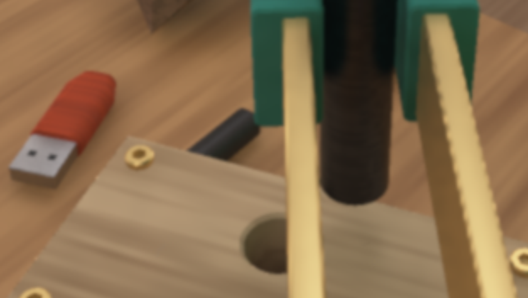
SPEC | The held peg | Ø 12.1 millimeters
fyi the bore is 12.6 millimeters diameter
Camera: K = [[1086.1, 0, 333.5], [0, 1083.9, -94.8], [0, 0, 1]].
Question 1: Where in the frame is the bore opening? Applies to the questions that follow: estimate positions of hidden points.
[279, 242]

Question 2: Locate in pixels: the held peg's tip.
[354, 179]

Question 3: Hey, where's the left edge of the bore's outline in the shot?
[243, 242]

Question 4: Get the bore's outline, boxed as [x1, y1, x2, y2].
[243, 215, 315, 271]

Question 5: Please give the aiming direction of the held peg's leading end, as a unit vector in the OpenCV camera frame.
[-0.01, 0.86, 0.51]

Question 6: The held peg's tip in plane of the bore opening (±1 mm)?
No

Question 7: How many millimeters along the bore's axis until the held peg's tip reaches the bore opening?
10.8 mm

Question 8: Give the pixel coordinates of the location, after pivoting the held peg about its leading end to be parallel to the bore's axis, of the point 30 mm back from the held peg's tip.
[357, 41]

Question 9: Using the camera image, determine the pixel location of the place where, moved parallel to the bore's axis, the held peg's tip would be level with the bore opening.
[353, 223]

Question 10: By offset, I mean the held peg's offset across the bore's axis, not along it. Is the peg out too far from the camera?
Yes

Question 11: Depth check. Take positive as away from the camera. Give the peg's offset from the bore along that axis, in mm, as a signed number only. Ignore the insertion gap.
+4.2
